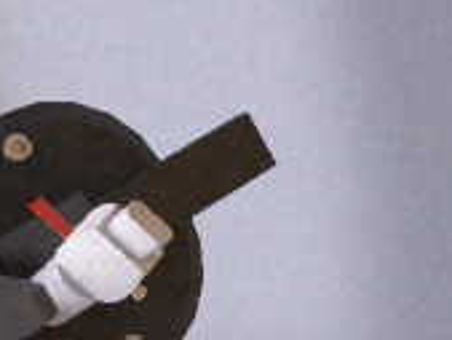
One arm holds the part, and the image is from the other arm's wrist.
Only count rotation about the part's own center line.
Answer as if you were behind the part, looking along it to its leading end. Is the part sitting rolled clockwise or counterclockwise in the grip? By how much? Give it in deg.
17° clockwise
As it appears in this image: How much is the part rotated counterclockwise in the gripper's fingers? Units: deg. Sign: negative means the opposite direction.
17
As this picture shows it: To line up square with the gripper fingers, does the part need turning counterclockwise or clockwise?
clockwise
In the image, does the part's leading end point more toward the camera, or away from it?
toward
